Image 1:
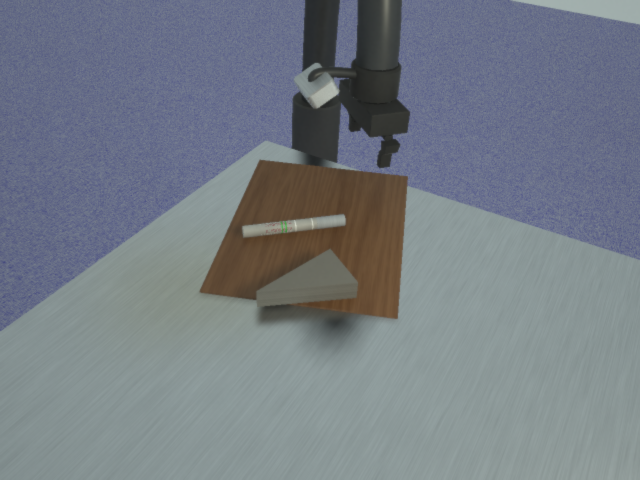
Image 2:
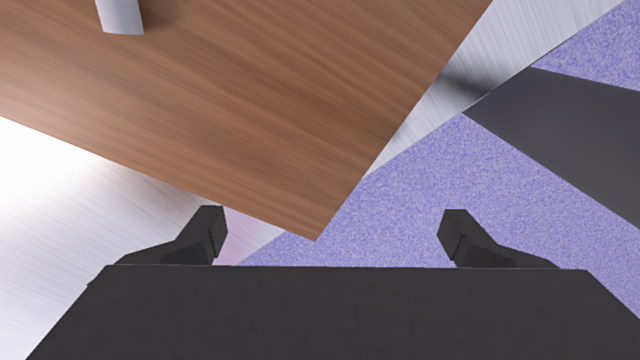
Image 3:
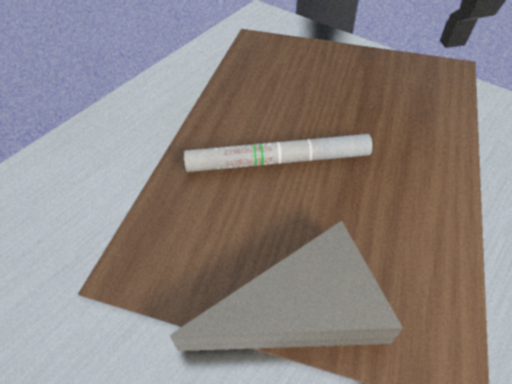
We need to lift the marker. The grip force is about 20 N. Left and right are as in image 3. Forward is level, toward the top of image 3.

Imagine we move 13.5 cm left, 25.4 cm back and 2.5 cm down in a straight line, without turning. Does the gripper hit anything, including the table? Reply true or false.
false
